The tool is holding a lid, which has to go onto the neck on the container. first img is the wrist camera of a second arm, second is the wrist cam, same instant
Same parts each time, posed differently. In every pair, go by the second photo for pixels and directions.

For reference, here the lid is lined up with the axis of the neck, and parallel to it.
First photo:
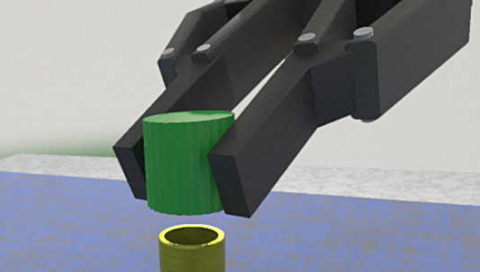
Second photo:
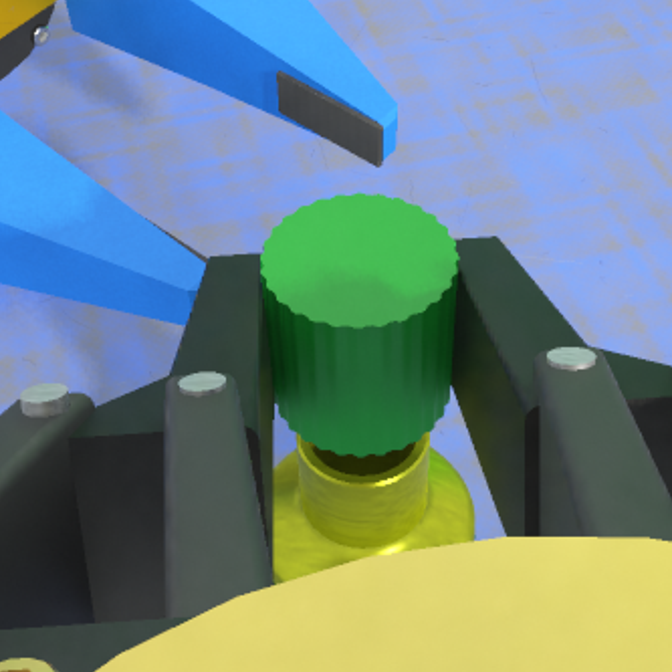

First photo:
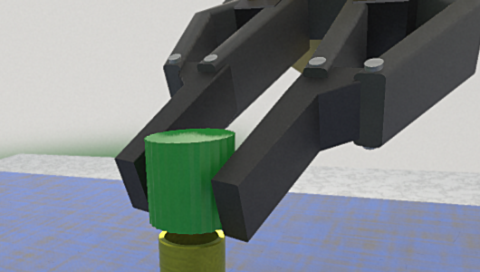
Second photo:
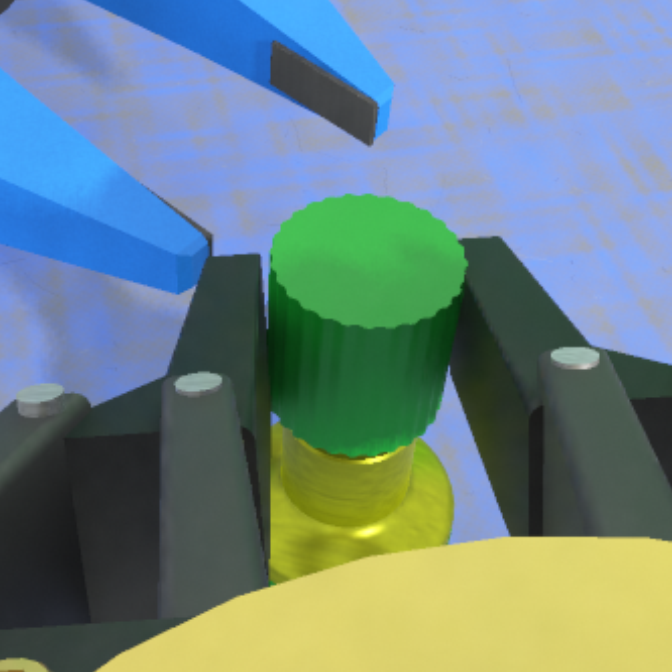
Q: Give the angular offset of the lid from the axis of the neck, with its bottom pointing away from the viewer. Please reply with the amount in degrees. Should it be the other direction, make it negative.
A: 0

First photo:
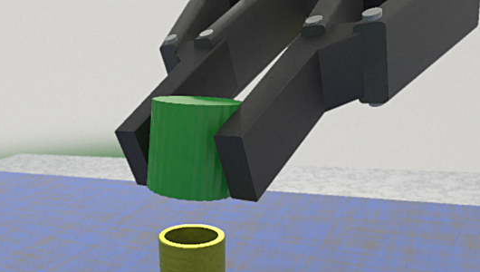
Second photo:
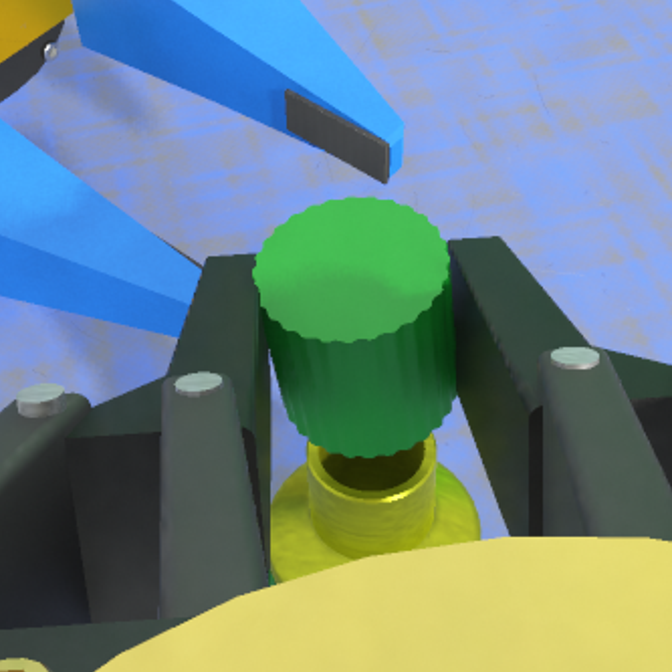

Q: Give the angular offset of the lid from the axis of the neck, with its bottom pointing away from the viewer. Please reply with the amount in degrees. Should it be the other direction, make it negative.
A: 4

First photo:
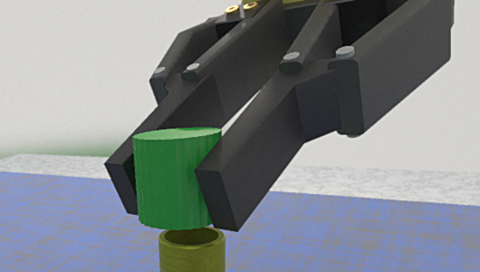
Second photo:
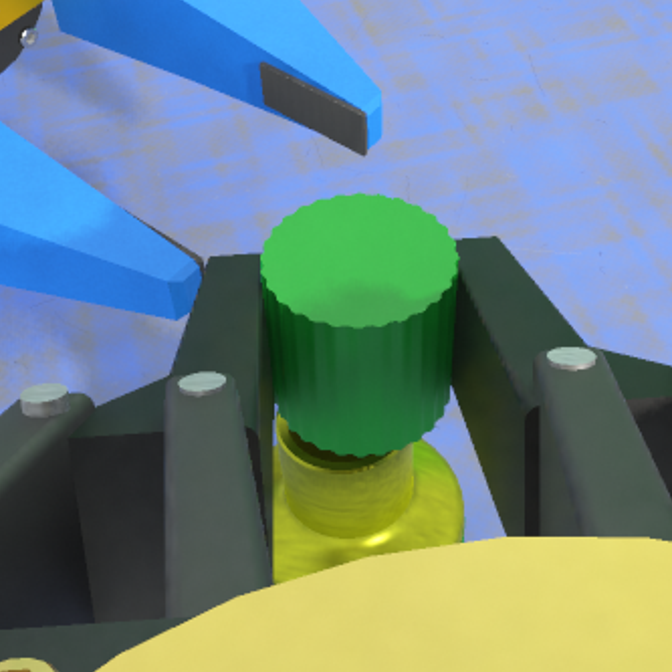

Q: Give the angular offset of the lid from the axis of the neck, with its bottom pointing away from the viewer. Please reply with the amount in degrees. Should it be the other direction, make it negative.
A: 1
